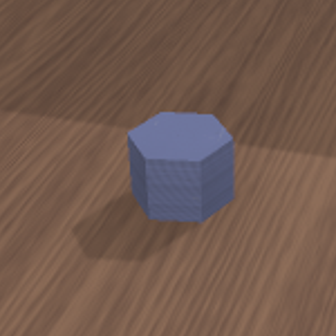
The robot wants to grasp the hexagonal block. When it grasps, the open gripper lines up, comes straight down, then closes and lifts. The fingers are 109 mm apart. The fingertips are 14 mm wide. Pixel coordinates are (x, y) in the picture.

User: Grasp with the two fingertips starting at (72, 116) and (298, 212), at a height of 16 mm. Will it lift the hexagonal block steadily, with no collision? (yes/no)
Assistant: yes
